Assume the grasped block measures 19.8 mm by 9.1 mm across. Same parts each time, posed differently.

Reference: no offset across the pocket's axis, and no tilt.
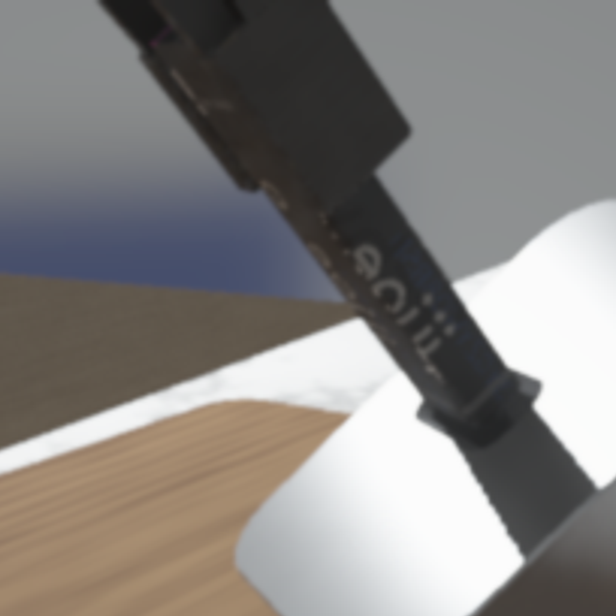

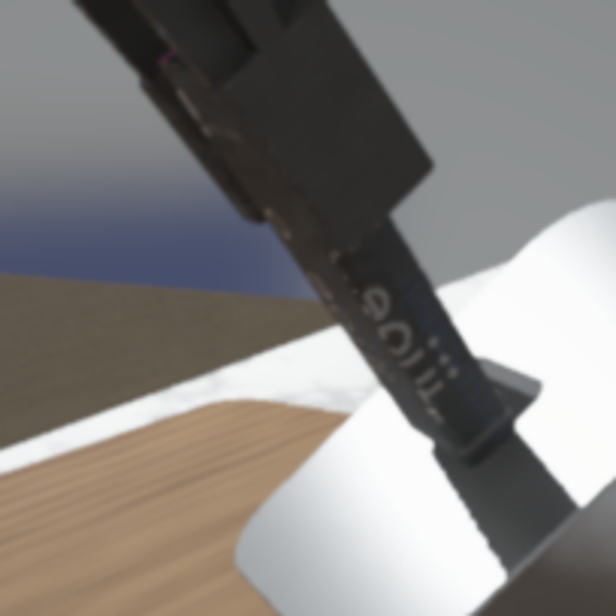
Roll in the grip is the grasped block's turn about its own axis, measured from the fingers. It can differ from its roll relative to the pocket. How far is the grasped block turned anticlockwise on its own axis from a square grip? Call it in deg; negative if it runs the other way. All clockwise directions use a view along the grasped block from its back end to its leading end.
0.1
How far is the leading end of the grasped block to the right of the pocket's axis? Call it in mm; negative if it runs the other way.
-3.7
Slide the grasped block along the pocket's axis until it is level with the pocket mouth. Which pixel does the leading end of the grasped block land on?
[467, 433]
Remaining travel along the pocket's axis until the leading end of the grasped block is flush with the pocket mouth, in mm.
1.5 mm

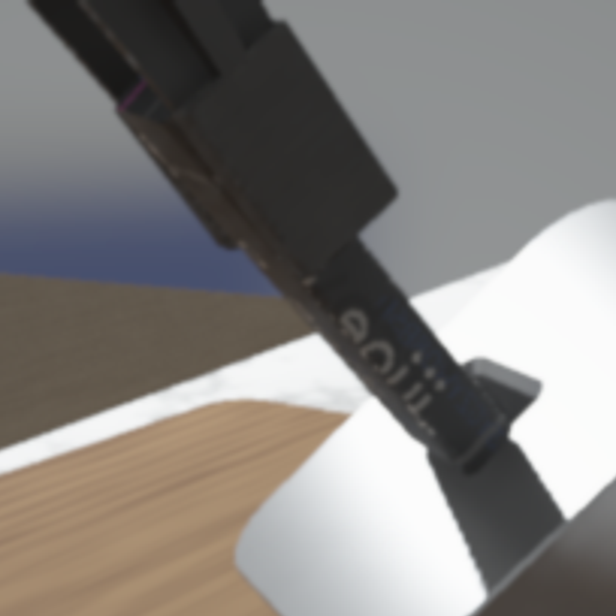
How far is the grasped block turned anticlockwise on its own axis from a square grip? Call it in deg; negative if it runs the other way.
-0.3
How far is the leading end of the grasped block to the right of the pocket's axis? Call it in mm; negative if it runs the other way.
-4.6
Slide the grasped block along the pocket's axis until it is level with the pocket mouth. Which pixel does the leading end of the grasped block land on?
[464, 440]
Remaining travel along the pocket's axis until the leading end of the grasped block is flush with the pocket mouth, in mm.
1.4 mm

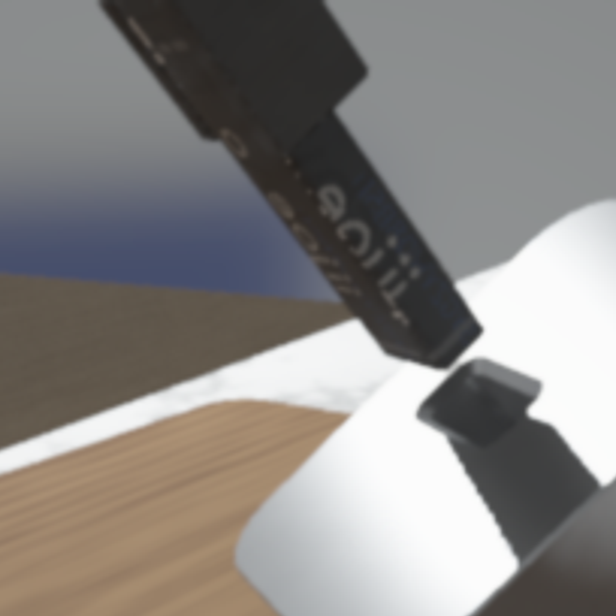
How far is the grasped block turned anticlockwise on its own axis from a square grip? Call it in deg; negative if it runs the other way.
4.4
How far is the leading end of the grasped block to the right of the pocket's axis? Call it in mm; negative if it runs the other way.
0.0
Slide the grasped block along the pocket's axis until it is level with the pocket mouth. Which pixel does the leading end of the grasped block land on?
[466, 388]
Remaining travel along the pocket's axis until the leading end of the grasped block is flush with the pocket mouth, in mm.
9.2 mm

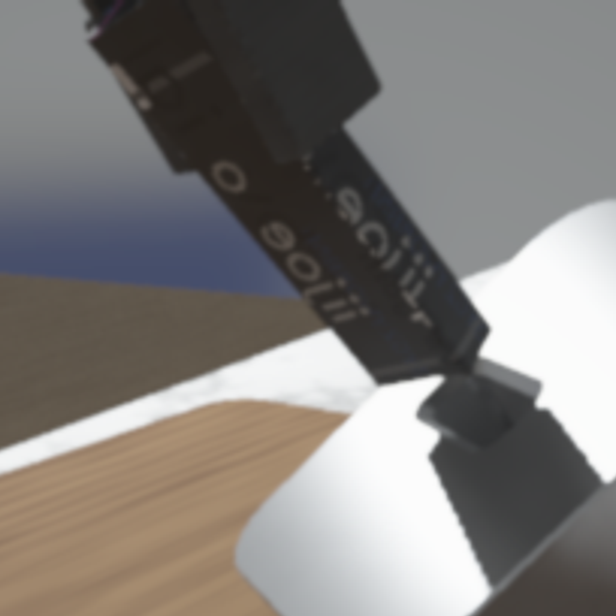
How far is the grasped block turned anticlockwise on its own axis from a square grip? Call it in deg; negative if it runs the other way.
13.9
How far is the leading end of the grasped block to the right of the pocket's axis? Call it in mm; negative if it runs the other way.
-1.3
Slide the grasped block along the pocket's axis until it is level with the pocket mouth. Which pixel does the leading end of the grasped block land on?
[461, 395]
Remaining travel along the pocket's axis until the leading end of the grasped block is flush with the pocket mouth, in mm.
7.5 mm

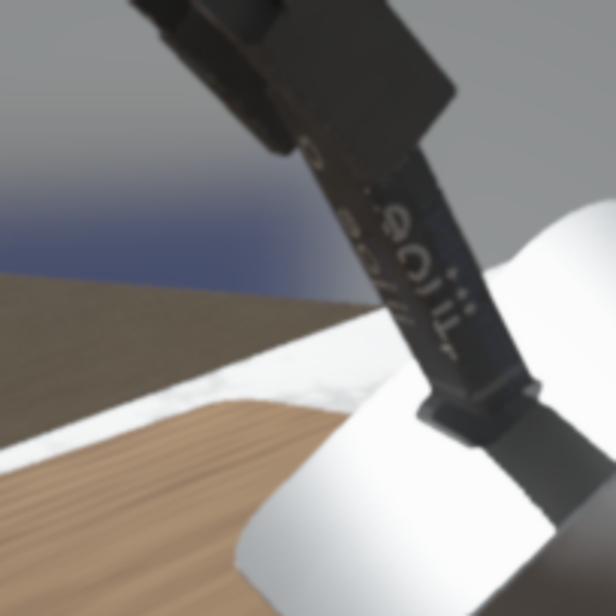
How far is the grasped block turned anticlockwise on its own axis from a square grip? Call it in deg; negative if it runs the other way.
-1.1
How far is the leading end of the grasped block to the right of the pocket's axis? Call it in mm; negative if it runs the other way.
1.7
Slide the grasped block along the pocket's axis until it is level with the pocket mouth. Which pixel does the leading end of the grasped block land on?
[490, 400]
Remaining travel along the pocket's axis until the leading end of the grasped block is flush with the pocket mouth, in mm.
2.5 mm

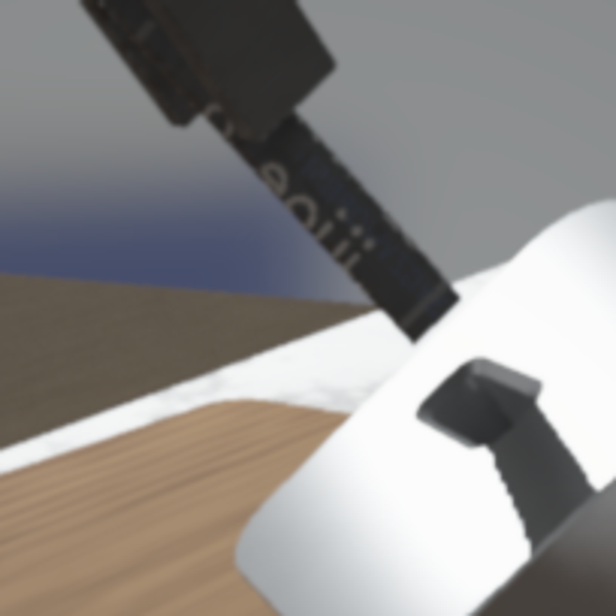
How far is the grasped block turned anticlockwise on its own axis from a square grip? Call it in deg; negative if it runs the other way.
-15.0
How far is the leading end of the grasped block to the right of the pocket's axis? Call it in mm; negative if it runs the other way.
2.3
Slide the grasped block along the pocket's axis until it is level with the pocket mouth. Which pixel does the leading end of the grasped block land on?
[481, 380]
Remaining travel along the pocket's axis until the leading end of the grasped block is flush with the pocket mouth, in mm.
11.8 mm

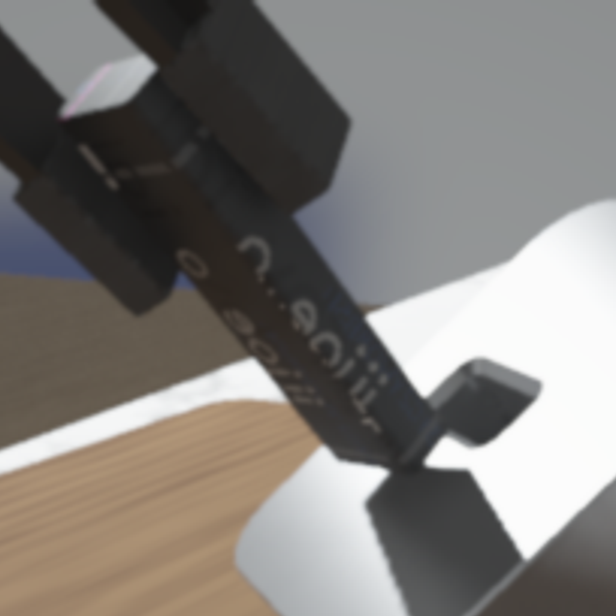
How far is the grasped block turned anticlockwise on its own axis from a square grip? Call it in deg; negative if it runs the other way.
-29.9
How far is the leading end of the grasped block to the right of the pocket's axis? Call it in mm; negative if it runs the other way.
-13.6
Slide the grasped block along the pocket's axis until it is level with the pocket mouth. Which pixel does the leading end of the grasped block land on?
[405, 464]
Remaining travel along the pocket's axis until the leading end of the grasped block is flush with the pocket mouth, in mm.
3.9 mm
